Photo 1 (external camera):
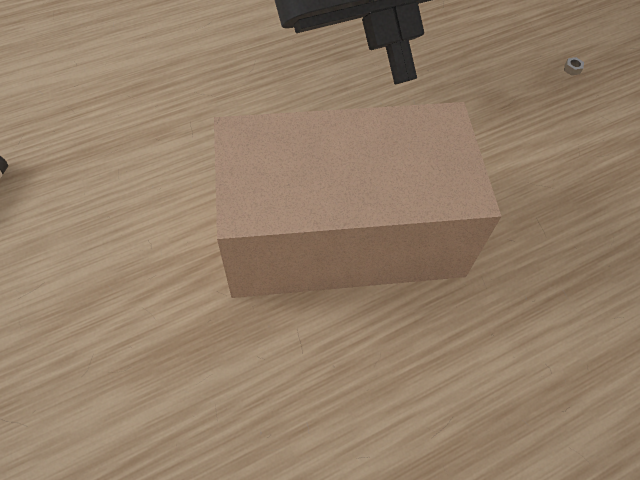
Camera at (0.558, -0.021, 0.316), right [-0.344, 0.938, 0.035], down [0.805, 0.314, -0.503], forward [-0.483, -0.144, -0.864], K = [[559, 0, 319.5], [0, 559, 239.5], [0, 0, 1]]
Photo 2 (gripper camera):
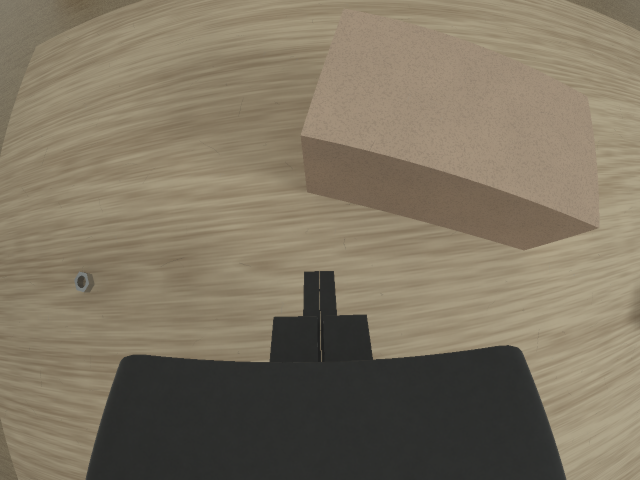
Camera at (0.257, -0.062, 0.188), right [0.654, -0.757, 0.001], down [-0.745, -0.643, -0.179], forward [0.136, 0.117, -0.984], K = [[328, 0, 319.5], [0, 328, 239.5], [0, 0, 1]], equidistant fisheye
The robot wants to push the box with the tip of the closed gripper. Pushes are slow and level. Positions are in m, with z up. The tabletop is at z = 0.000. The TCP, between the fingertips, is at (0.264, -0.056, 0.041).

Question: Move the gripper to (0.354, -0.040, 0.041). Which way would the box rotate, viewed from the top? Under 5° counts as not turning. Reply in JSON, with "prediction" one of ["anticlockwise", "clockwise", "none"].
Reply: {"prediction": "clockwise"}

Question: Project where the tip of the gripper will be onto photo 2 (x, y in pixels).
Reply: (409, 125)

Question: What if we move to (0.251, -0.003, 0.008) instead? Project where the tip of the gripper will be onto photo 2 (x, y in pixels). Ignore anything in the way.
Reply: (234, 238)

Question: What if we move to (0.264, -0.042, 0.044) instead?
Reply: (296, 258)

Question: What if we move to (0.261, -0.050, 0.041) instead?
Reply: (304, 275)

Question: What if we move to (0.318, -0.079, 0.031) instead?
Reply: (422, 228)
